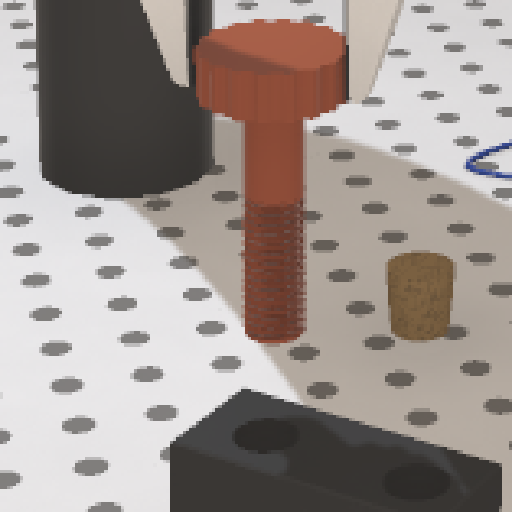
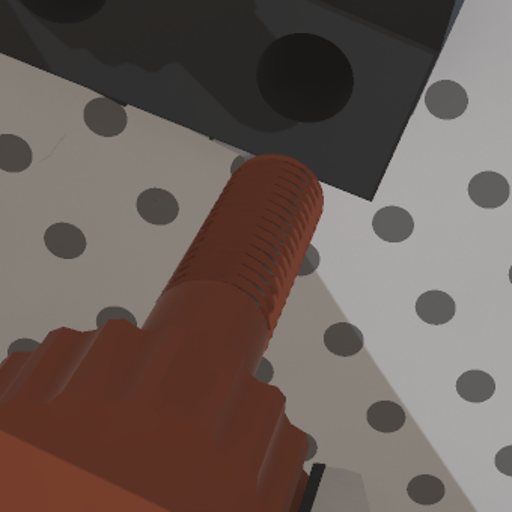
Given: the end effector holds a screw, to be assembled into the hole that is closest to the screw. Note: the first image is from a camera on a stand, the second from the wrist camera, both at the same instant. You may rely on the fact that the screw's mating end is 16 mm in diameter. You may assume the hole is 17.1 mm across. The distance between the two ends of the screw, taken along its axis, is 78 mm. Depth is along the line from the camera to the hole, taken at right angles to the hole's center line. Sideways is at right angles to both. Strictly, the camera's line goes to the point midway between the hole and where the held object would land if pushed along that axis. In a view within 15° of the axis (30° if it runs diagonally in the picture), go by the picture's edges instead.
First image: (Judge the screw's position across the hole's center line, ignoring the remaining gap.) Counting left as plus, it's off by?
-2 mm

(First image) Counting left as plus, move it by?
2 mm

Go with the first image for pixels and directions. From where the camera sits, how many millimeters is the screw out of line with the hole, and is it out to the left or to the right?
2 mm, to the right

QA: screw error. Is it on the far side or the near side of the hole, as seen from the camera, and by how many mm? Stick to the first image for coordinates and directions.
Far side, 11 mm

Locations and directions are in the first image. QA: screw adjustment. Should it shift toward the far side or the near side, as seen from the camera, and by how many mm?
Near side, 11 mm
